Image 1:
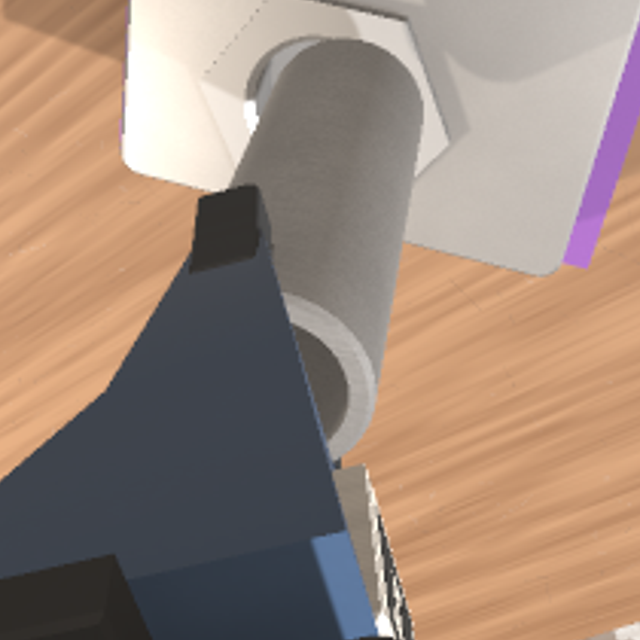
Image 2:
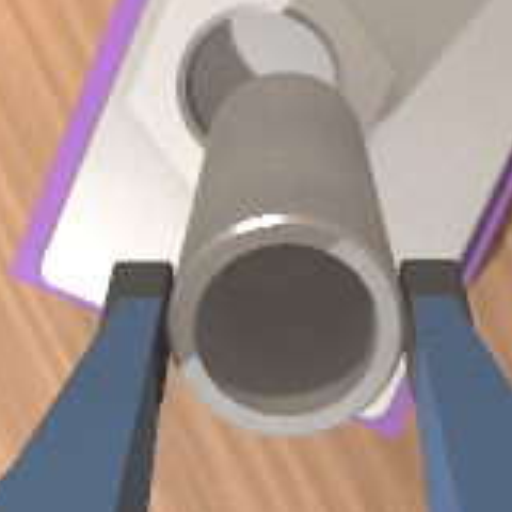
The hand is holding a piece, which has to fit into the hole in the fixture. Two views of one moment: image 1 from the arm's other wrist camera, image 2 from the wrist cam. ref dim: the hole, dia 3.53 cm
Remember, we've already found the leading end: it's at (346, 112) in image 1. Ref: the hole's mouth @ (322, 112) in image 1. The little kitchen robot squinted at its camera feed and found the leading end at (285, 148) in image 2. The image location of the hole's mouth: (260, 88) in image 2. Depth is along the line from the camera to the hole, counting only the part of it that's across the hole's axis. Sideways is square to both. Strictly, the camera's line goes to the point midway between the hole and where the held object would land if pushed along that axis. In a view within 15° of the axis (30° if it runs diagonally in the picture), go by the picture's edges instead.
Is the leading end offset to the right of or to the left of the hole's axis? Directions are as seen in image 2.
Right
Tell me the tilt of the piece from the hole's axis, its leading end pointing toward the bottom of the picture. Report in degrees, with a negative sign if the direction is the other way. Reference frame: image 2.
-6.6
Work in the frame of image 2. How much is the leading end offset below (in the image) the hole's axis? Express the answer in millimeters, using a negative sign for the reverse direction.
11.9
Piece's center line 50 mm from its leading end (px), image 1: (315, 214)
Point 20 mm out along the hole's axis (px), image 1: (301, 150)
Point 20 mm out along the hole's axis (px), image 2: (256, 96)
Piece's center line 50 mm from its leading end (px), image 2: (286, 214)
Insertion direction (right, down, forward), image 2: [0.00, -0.21, 0.98]
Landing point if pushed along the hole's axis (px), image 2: (287, 139)
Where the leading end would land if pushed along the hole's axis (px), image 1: (362, 81)
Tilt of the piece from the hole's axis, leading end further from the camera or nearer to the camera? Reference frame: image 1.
Further
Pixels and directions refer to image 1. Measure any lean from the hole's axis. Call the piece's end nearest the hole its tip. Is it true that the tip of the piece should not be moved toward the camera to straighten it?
No
